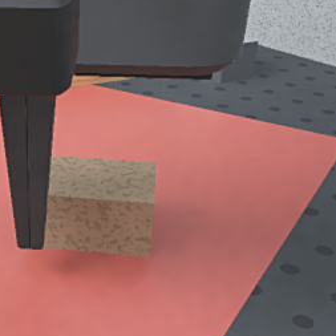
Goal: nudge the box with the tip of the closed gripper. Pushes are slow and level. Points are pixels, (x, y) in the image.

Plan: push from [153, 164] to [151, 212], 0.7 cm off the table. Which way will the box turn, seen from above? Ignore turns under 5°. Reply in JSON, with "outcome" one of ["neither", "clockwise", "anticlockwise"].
{"outcome": "clockwise"}
